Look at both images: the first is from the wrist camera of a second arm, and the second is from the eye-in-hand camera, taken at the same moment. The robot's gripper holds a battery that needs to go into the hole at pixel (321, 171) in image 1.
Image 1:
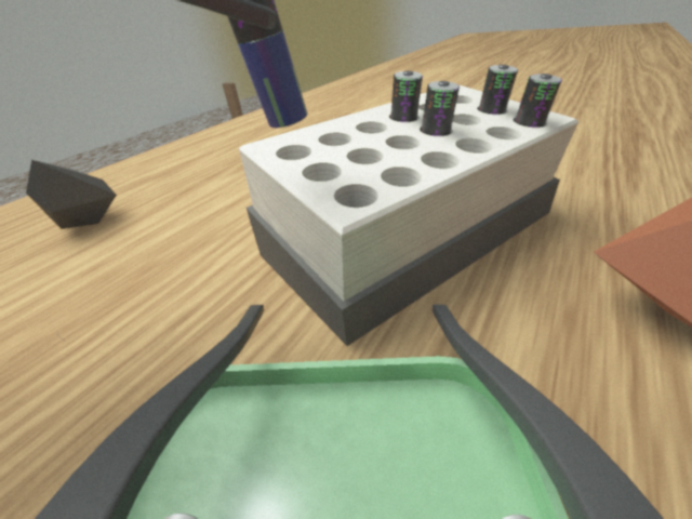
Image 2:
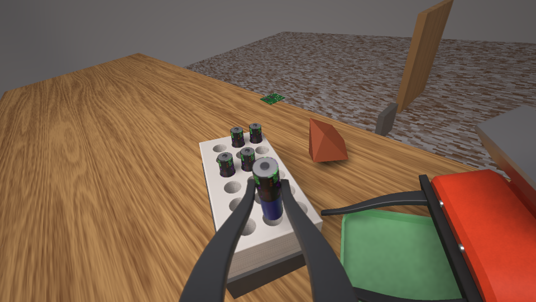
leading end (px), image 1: (288, 120)
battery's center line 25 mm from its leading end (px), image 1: (260, 37)
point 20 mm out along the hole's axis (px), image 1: (318, 120)
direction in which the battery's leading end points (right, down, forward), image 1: [0.23, 0.73, 0.65]
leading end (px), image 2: (272, 210)
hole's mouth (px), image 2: (272, 217)
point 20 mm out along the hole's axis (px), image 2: (272, 200)
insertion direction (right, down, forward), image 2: [0.03, 0.81, 0.59]
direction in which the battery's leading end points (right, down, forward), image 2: [0.11, 0.67, 0.73]
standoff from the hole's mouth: 21.5 mm
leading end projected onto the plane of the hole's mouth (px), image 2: (273, 229)
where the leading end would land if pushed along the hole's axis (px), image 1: (295, 175)
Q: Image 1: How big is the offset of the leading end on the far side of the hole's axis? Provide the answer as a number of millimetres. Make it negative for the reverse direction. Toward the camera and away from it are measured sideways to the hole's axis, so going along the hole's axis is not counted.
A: -1.9
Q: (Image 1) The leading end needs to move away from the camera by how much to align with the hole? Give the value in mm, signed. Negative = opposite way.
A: 1.9
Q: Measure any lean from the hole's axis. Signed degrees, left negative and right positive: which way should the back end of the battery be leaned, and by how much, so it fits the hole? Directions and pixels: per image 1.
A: +12°
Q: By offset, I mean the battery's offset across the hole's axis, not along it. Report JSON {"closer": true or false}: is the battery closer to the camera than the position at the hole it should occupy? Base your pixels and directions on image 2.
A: {"closer": true}
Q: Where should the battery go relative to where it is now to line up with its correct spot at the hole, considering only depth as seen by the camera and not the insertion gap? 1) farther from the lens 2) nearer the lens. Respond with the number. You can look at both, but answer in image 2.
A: 1
